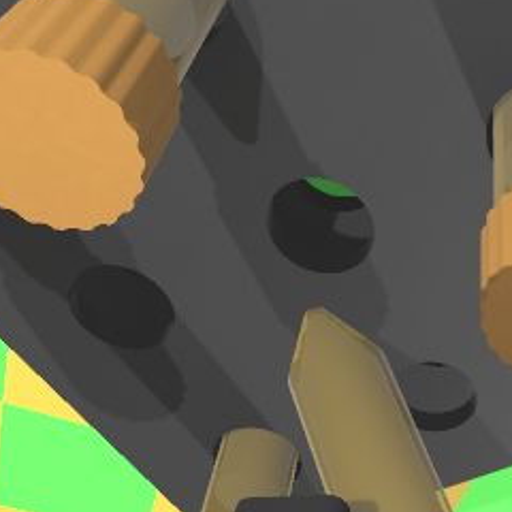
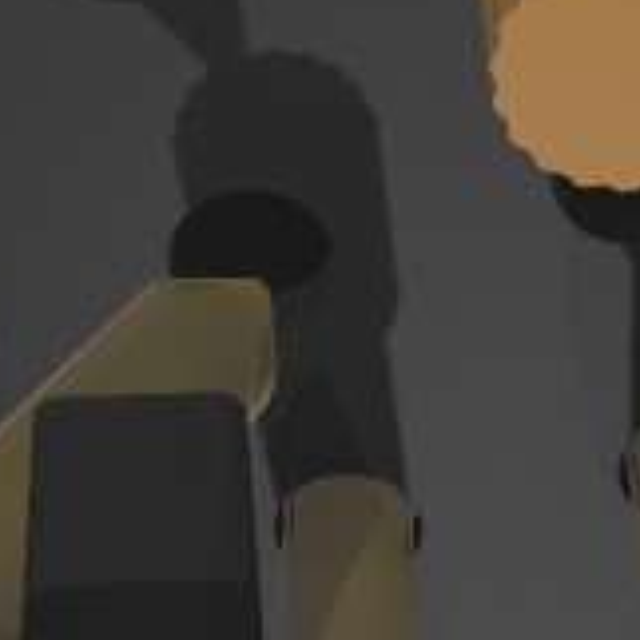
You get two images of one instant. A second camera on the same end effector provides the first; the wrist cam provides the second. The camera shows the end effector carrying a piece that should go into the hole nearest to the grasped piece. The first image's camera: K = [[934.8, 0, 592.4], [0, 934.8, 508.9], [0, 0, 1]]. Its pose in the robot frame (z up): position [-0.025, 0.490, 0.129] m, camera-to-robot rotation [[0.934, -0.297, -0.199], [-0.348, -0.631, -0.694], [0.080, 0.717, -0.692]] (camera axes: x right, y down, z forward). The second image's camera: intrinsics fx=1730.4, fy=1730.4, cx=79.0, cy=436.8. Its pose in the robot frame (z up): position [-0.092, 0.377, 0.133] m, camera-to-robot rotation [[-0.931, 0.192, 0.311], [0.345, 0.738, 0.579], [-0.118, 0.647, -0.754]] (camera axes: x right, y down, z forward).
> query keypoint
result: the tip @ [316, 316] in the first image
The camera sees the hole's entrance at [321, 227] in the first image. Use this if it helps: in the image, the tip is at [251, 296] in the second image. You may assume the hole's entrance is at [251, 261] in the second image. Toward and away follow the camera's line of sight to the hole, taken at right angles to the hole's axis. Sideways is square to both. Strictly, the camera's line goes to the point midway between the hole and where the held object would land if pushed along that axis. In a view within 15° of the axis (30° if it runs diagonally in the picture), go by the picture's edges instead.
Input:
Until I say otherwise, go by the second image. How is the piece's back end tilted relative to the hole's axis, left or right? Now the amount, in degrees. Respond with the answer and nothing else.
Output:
Left, 19°
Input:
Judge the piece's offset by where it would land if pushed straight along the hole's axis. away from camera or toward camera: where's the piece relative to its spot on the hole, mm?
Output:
toward camera, 4.8 mm
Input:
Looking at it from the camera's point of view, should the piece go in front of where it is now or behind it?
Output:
behind
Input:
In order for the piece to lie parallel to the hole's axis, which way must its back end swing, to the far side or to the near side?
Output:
Far side
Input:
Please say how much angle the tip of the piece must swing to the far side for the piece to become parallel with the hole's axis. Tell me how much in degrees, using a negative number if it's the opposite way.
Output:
-10
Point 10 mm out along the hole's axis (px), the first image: [310, 274]
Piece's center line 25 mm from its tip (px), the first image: [380, 481]
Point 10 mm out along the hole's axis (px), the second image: [244, 343]
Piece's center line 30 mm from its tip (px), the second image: [47, 516]
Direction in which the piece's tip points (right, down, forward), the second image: [0.44, -0.46, 0.77]
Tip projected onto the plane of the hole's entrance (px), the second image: [258, 206]
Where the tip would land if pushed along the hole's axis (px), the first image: [327, 263]
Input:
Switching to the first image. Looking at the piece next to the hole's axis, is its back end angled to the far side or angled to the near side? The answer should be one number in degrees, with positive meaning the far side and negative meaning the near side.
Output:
+1
